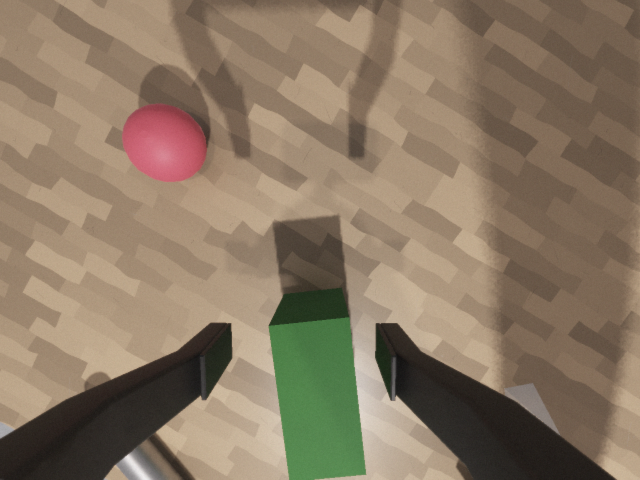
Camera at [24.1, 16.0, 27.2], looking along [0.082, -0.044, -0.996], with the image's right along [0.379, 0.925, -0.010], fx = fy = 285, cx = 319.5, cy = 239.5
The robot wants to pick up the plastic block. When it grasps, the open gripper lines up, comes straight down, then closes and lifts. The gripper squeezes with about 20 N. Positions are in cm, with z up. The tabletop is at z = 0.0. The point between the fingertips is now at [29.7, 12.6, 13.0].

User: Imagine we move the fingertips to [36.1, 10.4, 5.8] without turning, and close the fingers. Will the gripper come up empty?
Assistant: No

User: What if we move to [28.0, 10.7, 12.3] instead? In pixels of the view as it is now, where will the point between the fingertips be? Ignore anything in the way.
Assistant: [259, 319]

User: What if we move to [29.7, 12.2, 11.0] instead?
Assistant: [299, 327]
